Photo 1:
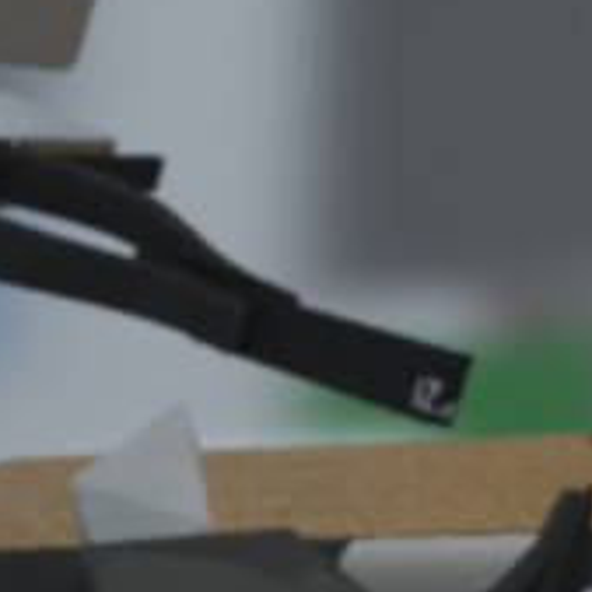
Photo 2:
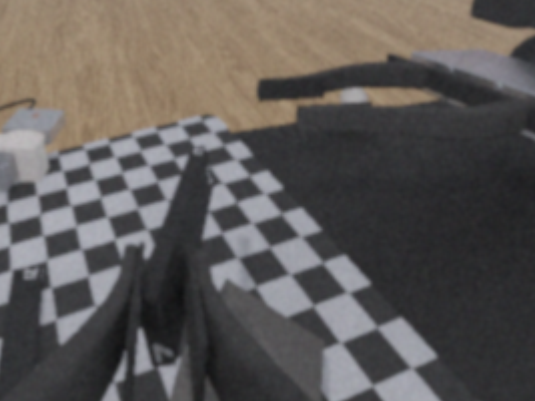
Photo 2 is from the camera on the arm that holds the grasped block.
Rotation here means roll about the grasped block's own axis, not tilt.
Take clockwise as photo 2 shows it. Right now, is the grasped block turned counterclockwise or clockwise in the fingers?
Counterclockwise
